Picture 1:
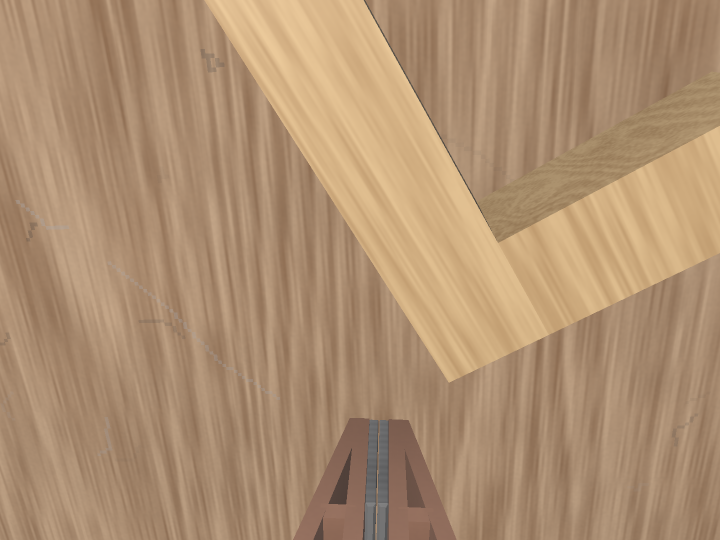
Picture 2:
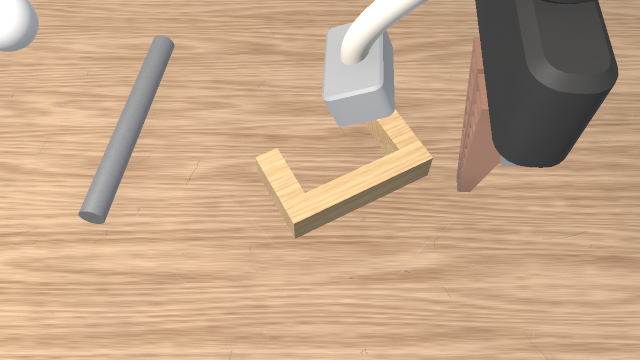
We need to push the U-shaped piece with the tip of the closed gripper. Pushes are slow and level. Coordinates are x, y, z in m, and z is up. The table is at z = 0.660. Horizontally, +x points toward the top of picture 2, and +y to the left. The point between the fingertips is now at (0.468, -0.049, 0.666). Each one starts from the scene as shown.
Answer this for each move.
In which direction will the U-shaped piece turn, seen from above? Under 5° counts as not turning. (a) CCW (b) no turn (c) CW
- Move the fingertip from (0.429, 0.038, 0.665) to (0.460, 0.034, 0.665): c
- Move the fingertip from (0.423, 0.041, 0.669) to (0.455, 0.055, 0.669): c
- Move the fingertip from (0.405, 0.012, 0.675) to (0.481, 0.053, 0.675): c
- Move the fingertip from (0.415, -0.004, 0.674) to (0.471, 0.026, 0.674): b
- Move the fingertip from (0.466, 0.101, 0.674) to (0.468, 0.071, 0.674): b
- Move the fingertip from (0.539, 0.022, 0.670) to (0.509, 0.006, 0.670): c
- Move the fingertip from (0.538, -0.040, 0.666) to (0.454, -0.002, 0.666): c
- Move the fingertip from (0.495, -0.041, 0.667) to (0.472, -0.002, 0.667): c
